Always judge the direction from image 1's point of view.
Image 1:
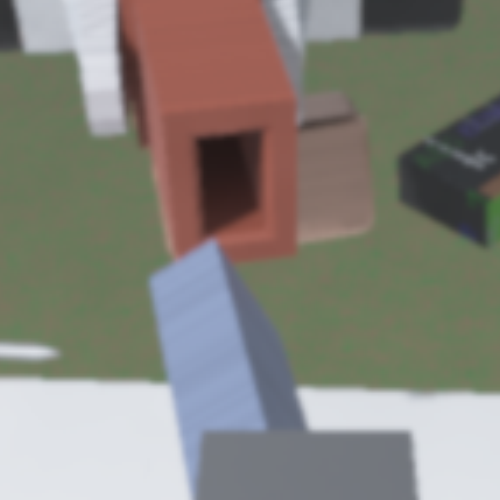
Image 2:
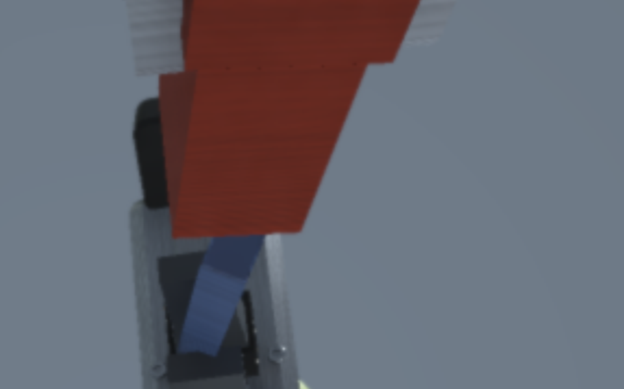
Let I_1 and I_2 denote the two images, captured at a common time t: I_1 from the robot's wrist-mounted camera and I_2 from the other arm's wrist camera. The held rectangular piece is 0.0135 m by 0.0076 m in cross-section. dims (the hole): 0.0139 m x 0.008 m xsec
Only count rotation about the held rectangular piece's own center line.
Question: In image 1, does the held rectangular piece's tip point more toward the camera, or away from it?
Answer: Away
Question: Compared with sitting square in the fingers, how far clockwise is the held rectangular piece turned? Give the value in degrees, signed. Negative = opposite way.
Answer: -27
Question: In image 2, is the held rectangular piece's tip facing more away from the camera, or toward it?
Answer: Toward
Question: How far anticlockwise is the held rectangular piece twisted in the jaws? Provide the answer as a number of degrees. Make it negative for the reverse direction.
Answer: 27
